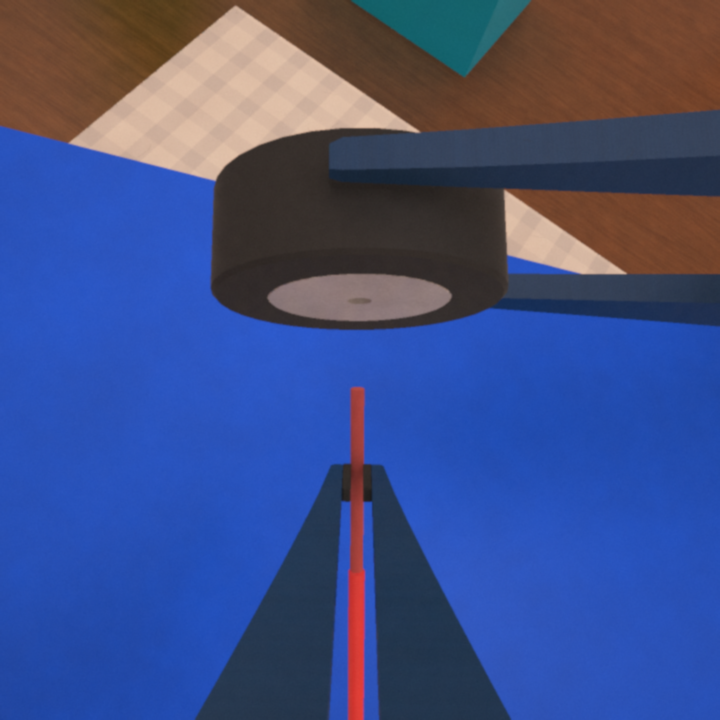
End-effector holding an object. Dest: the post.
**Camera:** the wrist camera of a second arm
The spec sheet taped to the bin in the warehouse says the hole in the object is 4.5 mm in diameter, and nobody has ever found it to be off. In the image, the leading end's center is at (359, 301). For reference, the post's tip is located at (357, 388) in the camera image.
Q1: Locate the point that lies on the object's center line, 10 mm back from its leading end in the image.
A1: (359, 249)

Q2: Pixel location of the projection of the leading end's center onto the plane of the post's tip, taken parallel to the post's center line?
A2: (358, 468)

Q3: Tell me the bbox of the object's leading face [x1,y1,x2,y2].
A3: [210, 253, 508, 330]

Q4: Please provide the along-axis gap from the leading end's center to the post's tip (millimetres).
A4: 33.5

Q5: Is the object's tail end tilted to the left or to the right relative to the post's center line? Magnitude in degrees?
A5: 1 degree left

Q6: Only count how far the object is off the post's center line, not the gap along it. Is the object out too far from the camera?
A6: No

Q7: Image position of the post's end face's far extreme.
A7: (357, 386)

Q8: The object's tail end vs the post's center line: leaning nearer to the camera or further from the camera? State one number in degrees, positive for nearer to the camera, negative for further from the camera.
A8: -21

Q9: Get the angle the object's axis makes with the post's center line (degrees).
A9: 22
